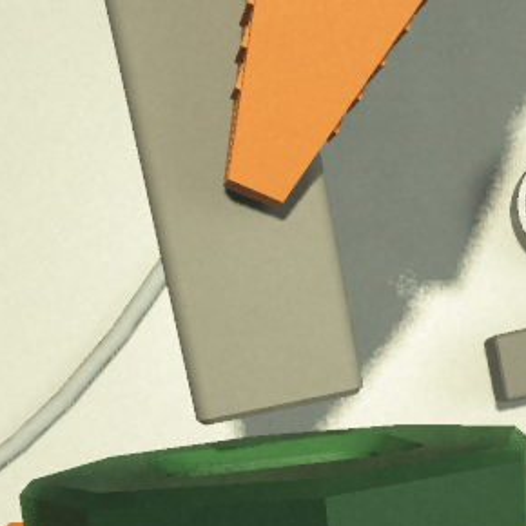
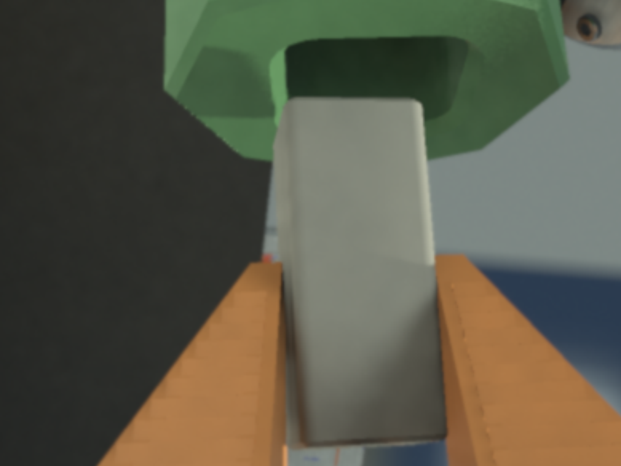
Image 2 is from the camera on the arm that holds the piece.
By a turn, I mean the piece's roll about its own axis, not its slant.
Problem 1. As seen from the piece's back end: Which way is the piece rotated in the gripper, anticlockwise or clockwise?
Clockwise
